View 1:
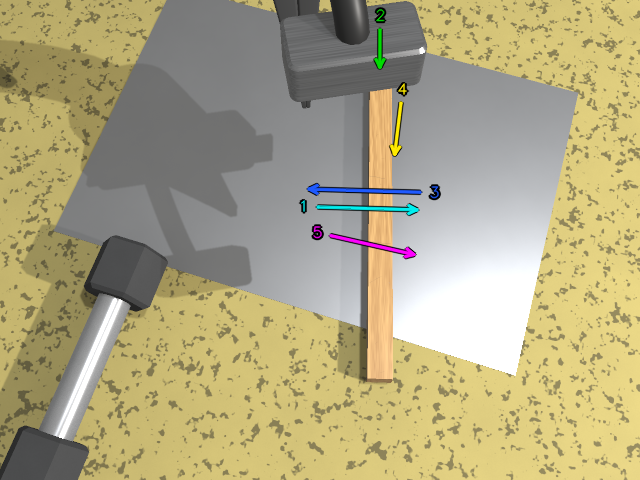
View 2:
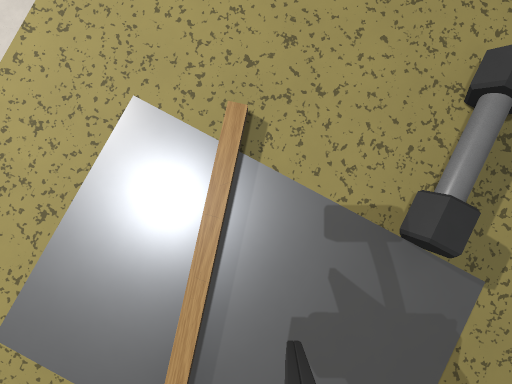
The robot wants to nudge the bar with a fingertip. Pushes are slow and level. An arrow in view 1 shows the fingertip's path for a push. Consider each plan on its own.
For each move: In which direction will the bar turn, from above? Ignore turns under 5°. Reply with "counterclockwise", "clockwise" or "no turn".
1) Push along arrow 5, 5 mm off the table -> counterclockwise
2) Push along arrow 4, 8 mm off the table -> no turn
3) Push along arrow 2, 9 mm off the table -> no turn
